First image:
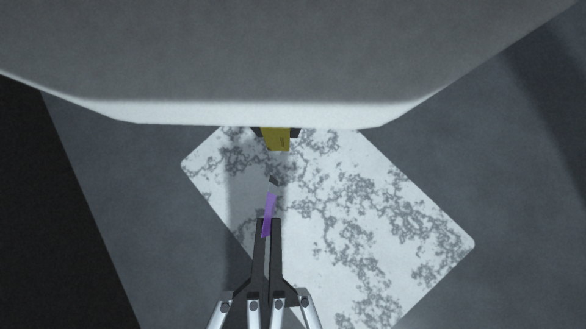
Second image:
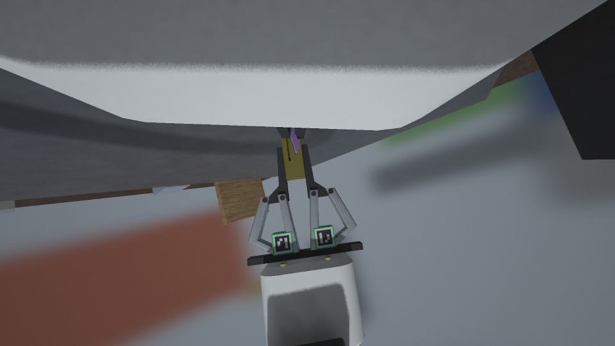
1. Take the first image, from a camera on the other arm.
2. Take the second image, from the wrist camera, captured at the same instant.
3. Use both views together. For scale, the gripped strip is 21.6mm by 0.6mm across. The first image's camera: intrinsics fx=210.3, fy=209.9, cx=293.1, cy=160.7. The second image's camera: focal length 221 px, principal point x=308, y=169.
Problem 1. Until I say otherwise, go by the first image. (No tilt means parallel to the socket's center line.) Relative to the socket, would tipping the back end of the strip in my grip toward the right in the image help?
Yes
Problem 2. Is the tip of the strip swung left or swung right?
It's swung right.
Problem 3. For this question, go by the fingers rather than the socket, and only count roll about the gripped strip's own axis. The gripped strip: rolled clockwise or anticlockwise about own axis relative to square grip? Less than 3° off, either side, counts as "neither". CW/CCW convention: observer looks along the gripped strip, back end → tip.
anticlockwise
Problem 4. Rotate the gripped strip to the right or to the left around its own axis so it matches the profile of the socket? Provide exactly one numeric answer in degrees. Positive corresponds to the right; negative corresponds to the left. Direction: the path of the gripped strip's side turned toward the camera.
10
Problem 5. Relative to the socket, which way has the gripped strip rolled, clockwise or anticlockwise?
anticlockwise
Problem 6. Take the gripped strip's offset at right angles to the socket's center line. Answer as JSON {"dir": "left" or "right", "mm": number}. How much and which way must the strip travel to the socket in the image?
{"dir": "right", "mm": 4.2}
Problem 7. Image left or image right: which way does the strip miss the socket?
Image left
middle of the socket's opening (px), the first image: x=282, y=143
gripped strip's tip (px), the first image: x=274, y=178
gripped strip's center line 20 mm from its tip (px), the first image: x=270, y=209
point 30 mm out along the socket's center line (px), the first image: x=280, y=187
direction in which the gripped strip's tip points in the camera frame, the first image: [0.11, -0.96, 0.25]
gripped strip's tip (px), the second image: x=291, y=141
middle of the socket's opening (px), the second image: x=288, y=148
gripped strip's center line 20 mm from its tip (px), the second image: x=292, y=135
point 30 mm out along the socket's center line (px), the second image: x=285, y=140
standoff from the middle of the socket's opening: 24.4 mm
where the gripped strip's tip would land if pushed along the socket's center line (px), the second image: x=292, y=147
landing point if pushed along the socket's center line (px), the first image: x=275, y=142
